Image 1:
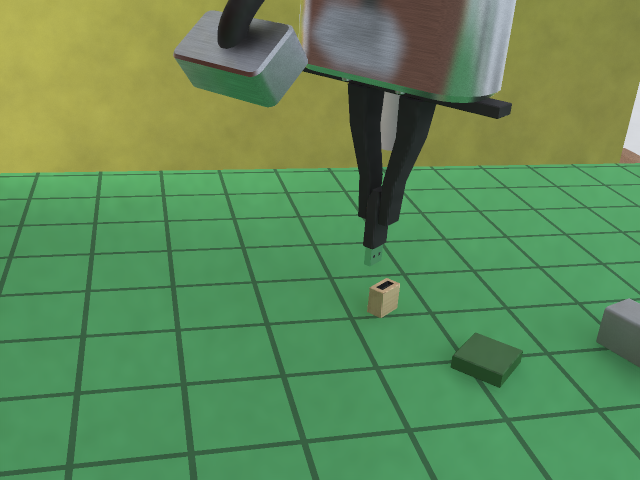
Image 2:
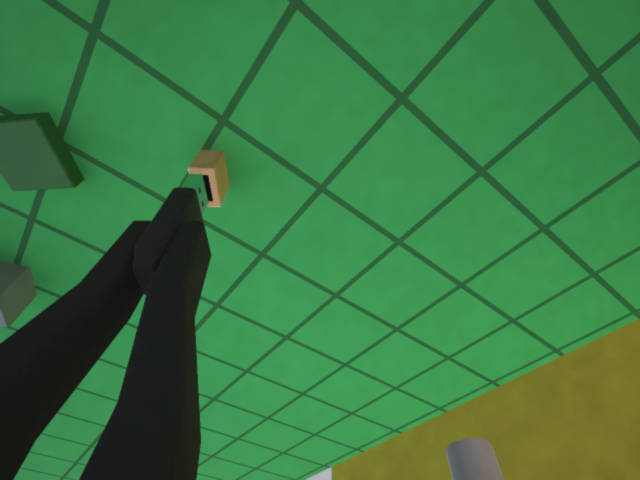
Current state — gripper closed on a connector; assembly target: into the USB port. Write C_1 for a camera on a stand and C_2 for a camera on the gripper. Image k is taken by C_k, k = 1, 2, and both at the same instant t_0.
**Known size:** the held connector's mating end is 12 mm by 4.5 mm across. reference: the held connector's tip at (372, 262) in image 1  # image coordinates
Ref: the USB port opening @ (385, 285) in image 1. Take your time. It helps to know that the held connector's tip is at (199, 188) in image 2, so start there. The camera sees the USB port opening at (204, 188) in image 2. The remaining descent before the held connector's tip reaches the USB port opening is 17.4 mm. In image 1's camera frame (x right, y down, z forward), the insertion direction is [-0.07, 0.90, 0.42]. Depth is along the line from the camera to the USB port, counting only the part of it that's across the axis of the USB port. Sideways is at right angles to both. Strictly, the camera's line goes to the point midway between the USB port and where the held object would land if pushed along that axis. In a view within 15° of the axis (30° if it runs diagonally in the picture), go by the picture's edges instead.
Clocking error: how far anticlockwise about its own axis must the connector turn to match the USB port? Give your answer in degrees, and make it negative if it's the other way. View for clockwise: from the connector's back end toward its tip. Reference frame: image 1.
-1

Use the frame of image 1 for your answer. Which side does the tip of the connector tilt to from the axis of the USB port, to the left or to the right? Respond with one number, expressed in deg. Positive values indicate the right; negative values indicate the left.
0

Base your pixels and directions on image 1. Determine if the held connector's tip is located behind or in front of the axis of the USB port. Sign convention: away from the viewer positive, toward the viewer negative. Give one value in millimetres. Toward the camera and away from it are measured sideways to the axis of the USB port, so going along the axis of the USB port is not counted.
-5.9

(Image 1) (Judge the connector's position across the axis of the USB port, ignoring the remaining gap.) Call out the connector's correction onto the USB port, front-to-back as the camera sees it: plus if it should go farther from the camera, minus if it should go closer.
+5.9 mm
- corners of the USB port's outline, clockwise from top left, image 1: (375, 287), (387, 280), (394, 283), (382, 290)
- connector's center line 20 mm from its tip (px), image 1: (375, 231)
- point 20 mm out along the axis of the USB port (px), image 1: (388, 255)
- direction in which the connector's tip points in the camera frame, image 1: [-0.07, 0.90, 0.42]
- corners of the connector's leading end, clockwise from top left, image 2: (189, 173), (202, 173), (208, 203), (196, 203)
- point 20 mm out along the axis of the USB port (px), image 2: (190, 215)
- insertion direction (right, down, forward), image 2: [0.00, -0.61, 0.79]
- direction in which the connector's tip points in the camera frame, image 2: [0.00, -0.61, 0.79]
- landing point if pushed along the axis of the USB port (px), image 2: (211, 166)
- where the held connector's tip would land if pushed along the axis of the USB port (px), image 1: (369, 288)
